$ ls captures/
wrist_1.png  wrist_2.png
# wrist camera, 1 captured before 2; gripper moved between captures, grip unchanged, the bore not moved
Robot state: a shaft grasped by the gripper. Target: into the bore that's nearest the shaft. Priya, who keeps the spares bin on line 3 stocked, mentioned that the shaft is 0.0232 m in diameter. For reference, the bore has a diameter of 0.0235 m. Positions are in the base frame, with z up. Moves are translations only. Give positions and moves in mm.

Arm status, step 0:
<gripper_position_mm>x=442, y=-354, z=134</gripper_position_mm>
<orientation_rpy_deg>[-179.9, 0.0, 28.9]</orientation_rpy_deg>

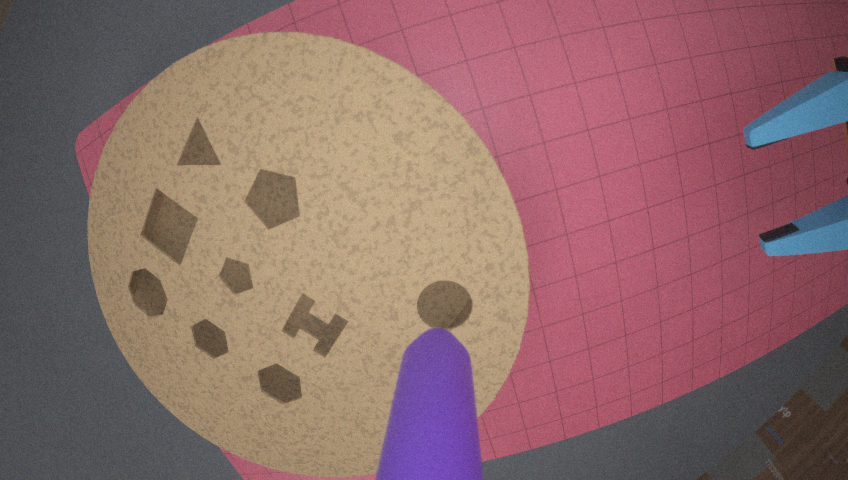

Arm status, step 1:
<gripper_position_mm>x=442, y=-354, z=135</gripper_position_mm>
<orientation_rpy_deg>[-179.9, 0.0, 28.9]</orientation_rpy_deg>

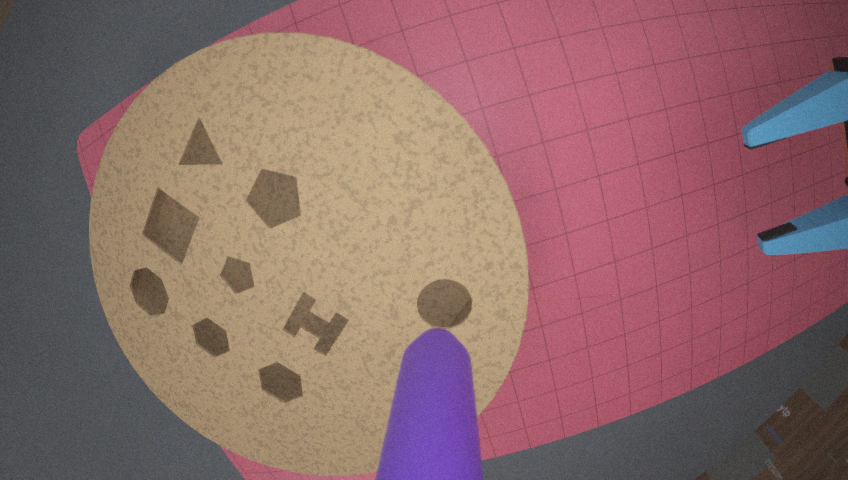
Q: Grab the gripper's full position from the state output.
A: x=442, y=-354, z=135
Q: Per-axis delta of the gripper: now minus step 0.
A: x=0, y=0, z=1
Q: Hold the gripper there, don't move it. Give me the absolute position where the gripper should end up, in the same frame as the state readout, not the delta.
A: x=442, y=-354, z=135
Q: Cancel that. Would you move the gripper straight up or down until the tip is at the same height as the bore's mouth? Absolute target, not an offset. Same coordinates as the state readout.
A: x=442, y=-354, z=105
